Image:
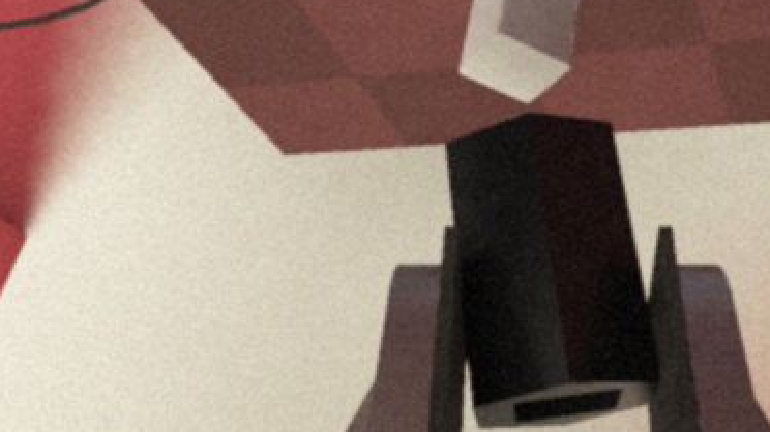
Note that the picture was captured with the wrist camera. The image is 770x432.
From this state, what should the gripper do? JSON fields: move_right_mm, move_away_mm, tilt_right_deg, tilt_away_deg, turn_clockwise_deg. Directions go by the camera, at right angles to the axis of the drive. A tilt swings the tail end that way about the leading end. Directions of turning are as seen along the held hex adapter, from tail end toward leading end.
{"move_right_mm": -3.0, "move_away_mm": 0.1, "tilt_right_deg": -15, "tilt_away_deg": -5, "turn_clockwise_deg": 32}
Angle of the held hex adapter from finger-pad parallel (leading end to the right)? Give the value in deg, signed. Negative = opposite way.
-8
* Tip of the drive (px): (513, 69)
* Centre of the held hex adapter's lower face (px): (528, 151)
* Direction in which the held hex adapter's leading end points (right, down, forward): [-0.13, -0.86, 0.49]
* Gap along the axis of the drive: 10.3 mm
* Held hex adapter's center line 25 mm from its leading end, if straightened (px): (494, 385)
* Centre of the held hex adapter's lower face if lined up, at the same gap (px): (500, 147)
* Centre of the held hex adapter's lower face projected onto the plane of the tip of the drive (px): (540, 73)
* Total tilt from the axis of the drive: 16°
